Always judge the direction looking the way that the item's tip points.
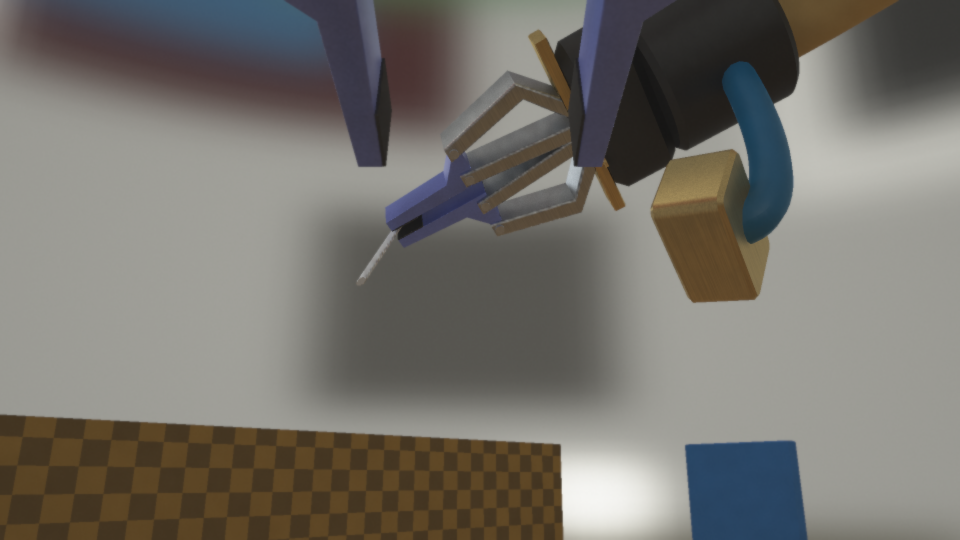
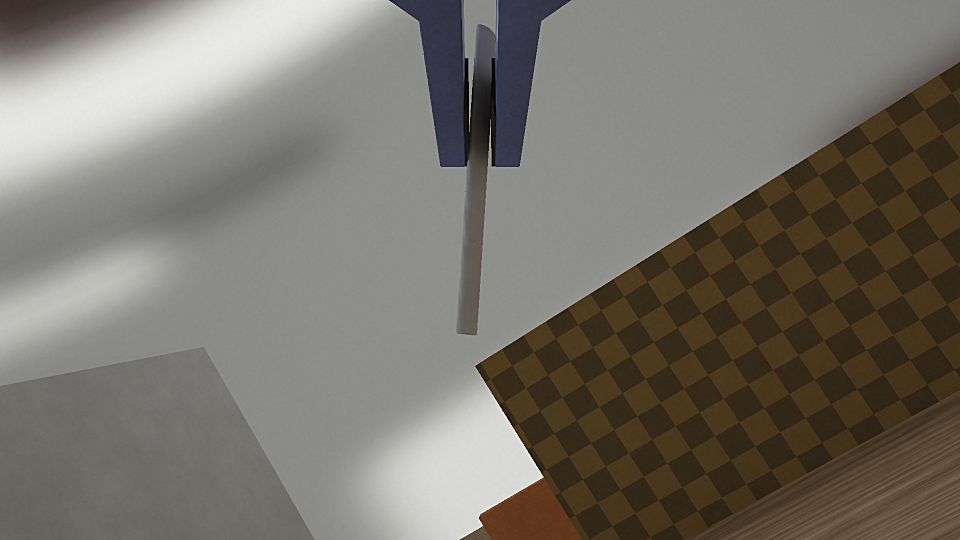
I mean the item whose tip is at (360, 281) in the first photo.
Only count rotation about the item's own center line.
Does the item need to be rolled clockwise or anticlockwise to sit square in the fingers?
anticlockwise
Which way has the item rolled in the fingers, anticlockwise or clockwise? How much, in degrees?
23° clockwise
